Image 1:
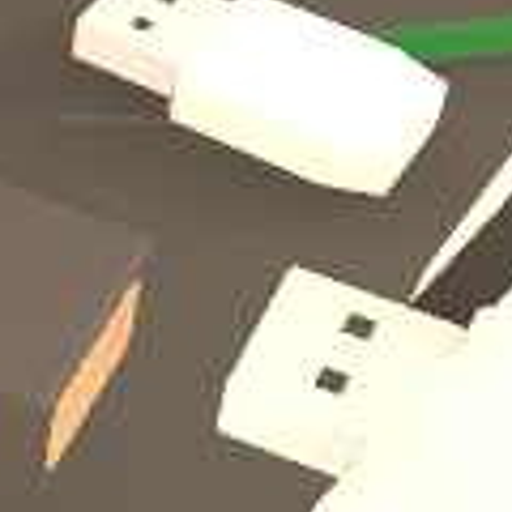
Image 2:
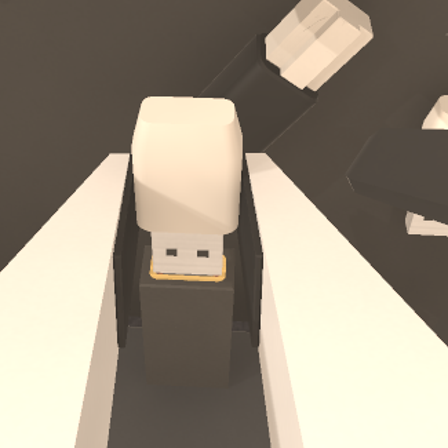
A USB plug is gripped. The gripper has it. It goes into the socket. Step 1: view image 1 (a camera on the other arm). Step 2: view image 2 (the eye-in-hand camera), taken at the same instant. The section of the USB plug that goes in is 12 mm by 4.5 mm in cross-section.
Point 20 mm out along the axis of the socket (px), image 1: [371, 481]
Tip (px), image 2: [188, 264]
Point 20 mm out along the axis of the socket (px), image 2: [187, 191]
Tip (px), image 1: [253, 346]
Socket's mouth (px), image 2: [188, 266]
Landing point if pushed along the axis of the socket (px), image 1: [103, 289]
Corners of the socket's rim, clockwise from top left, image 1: [132, 292], [124, 341], [53, 457], [59, 409]

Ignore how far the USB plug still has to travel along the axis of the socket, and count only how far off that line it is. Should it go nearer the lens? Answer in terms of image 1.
No

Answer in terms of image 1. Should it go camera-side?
No.
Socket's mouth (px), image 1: [93, 373]

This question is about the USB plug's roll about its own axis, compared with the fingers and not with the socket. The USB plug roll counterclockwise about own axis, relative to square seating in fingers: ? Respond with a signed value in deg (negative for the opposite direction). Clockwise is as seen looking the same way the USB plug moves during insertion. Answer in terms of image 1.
-3.7
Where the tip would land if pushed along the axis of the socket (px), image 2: [188, 301]

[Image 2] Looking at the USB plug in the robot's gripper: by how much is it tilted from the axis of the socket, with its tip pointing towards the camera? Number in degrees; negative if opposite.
-0.1
